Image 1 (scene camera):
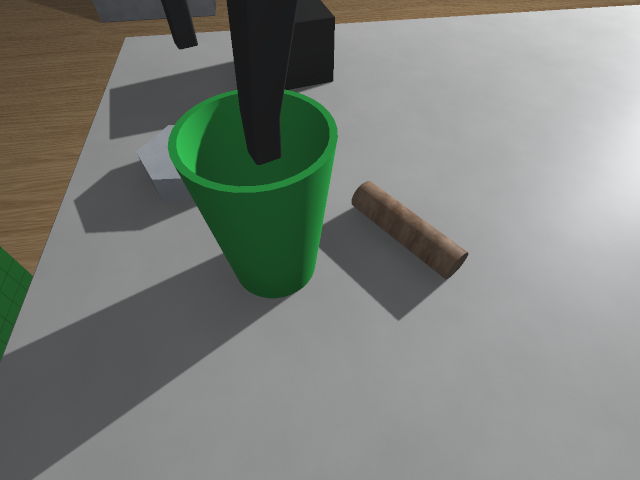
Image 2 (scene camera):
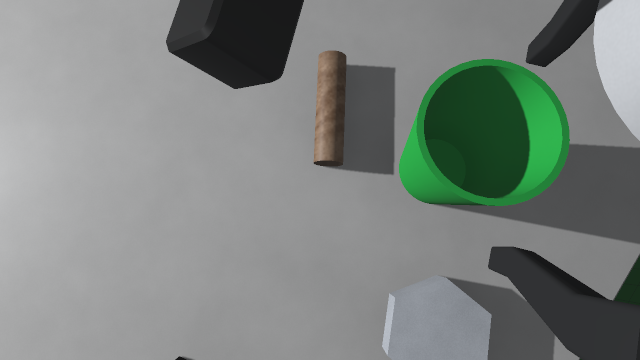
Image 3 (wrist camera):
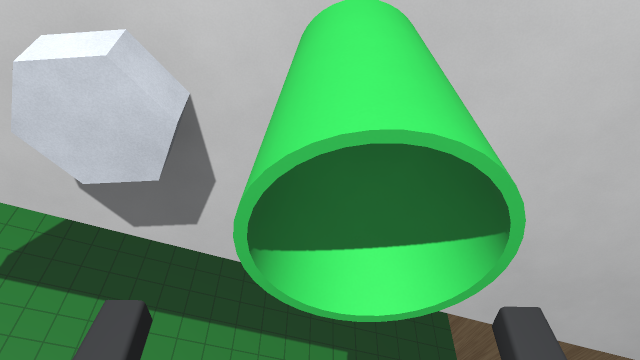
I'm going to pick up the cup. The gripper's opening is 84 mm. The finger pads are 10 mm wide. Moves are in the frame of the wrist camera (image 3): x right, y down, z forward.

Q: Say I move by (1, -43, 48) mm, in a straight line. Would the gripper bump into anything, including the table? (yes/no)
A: yes
